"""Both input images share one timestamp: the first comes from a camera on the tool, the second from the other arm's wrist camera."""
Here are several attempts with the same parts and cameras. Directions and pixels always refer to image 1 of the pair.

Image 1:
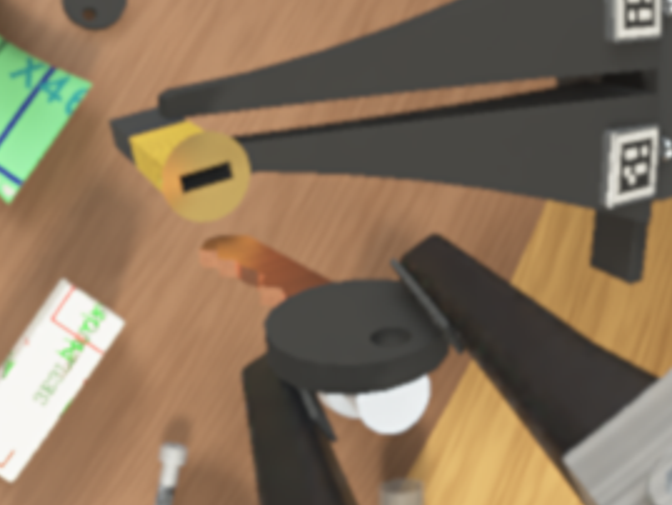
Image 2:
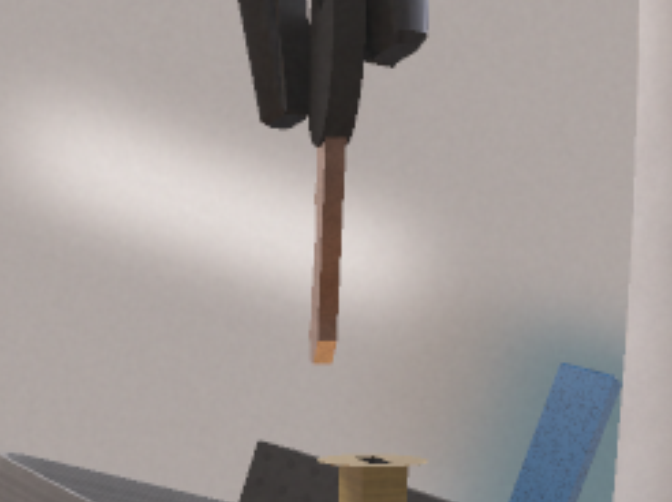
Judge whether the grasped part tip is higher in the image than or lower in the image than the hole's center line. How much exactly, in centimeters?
lower, 0.65 cm
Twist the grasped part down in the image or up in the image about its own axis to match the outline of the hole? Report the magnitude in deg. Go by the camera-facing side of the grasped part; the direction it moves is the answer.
down, 5°
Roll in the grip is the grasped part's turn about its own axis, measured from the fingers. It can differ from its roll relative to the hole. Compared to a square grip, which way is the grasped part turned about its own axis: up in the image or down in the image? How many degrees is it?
up, 30°
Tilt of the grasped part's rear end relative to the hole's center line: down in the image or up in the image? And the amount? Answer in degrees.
up, 2°

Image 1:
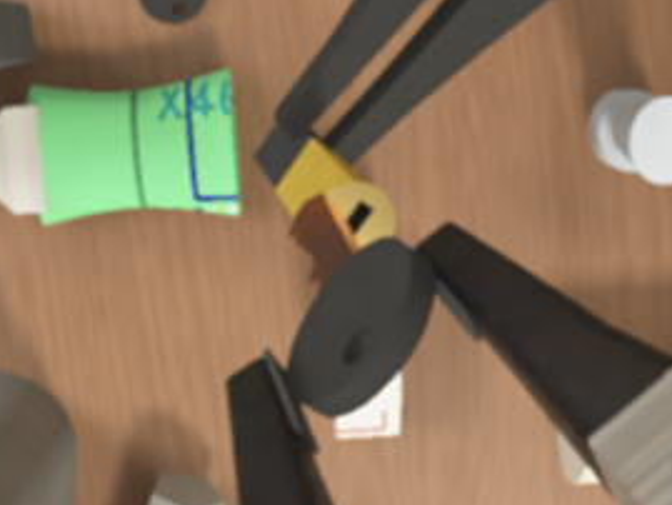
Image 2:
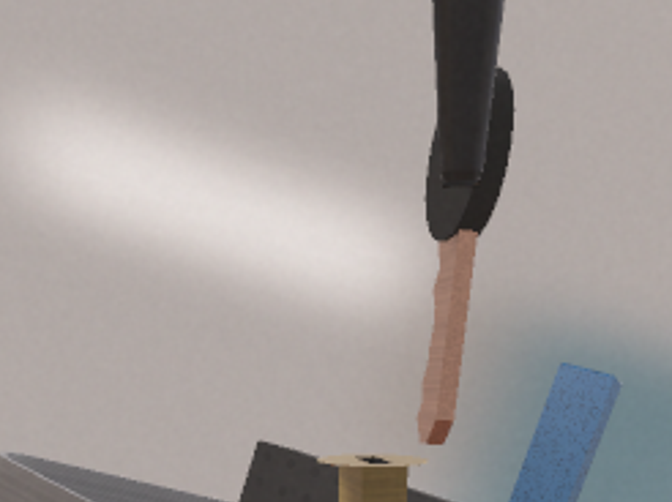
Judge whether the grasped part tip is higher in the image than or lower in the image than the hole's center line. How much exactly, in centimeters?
higher, 0.31 cm
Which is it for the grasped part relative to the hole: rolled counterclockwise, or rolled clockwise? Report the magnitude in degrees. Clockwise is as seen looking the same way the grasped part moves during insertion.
clockwise, 1°
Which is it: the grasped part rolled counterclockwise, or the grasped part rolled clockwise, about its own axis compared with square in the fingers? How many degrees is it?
counterclockwise, 19°
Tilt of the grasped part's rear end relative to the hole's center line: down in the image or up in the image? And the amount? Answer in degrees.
up, 1°

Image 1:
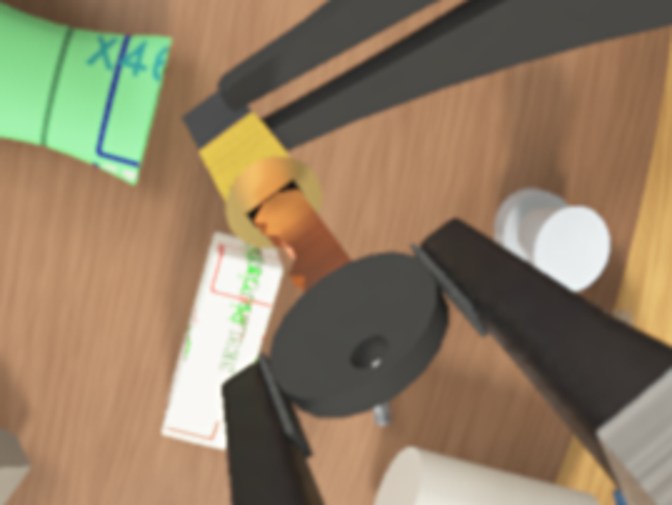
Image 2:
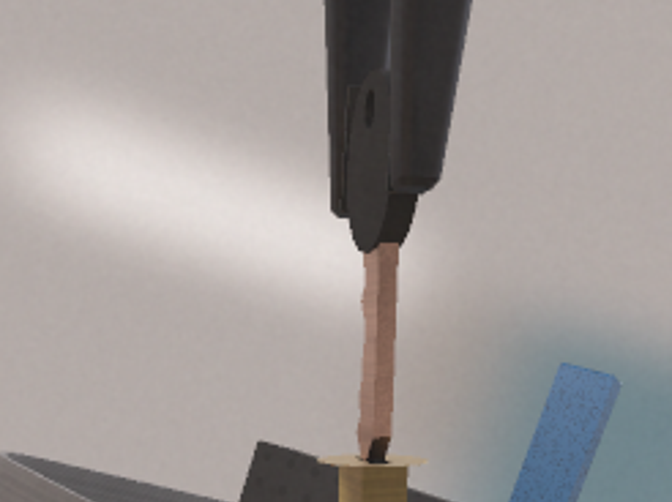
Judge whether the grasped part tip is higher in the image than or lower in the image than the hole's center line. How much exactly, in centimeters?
0.00 cm
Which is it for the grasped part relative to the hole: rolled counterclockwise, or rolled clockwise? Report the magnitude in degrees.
0°
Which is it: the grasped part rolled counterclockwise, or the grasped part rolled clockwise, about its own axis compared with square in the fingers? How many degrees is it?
0°
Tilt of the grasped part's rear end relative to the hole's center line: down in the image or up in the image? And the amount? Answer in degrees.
0°
